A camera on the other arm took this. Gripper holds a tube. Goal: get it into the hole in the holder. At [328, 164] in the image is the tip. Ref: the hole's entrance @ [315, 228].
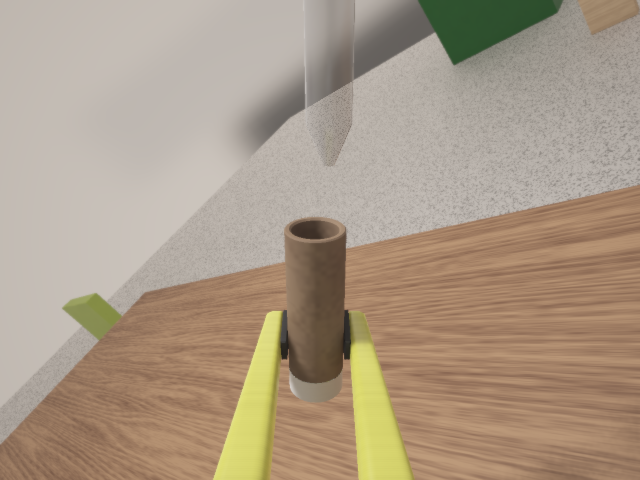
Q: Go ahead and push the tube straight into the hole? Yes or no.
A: No. Shift the tube 4 mm left and 2 mm closer to the camera. Then slide it straight in.
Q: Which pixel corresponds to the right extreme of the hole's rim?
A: [339, 228]
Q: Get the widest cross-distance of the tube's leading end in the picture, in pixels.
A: 11
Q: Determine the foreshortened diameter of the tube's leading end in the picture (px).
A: 3
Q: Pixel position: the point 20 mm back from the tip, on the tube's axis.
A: [329, 88]
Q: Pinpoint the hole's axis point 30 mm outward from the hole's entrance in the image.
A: [314, 122]
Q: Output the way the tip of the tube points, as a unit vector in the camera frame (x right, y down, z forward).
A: [0.01, 0.91, 0.42]
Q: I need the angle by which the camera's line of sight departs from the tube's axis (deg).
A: 74.2
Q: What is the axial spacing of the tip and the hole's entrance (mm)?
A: 18
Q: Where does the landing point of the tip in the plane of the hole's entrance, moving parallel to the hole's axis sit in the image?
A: [328, 225]
